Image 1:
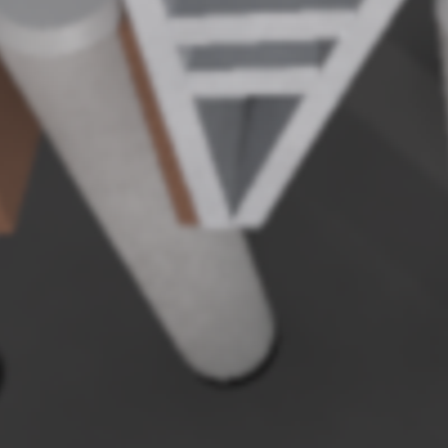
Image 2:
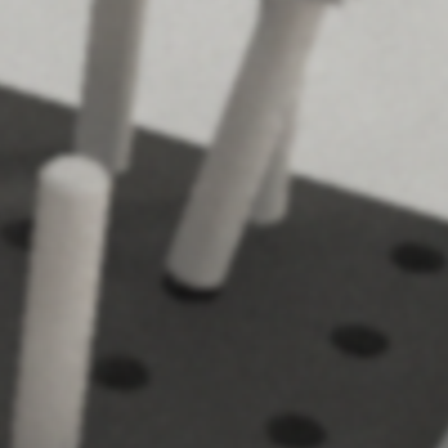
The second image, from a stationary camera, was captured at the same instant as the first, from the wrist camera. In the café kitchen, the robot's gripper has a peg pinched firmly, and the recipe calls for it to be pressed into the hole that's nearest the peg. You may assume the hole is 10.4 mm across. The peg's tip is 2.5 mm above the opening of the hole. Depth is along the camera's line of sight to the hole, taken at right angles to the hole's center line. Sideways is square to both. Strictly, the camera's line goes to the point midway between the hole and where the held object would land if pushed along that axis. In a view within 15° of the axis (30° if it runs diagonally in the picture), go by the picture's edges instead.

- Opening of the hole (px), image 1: (231, 343)
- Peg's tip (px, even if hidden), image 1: (226, 333)
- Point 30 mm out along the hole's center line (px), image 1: (163, 203)
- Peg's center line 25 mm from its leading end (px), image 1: (190, 258)
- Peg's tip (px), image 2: (192, 274)
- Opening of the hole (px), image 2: (191, 286)
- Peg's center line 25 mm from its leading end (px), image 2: (239, 153)
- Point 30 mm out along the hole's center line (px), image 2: (213, 135)
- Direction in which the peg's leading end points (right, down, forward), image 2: [-0.26, 0.75, 0.60]
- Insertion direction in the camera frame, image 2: [-0.07, 0.79, 0.61]
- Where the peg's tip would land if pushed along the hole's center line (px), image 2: (191, 286)
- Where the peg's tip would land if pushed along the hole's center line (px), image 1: (231, 343)
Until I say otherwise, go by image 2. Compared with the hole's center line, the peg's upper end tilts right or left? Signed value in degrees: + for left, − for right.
-11
